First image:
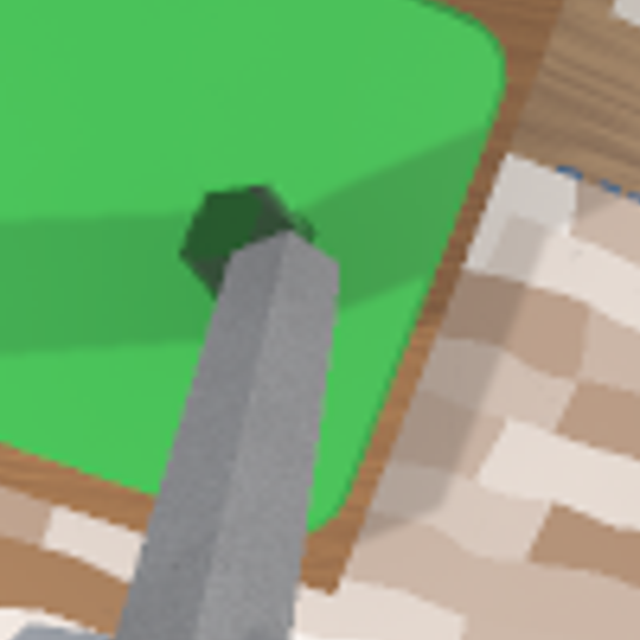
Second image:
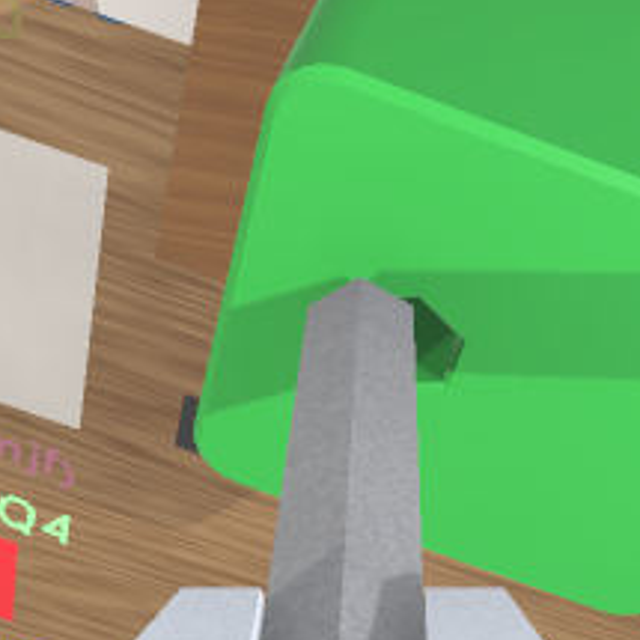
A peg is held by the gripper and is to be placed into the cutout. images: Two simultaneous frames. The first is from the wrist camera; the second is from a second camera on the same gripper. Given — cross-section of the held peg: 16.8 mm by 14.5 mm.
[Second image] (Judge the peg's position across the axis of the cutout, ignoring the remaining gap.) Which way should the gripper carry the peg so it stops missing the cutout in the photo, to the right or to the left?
It should carry it to the right.
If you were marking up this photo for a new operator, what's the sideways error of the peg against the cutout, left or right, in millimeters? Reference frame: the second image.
Left, 5.9 mm
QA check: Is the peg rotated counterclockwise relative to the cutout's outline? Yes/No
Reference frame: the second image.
Yes
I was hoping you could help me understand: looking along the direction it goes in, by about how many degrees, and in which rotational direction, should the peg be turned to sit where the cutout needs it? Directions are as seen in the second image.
17.3° clockwise
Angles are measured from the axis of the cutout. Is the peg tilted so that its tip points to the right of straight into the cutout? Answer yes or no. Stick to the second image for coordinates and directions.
no
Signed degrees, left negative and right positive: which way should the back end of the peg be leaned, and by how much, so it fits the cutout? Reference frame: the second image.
-6.4°
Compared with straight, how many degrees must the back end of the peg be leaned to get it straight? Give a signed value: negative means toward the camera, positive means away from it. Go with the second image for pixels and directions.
+21.4°
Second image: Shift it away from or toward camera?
Away
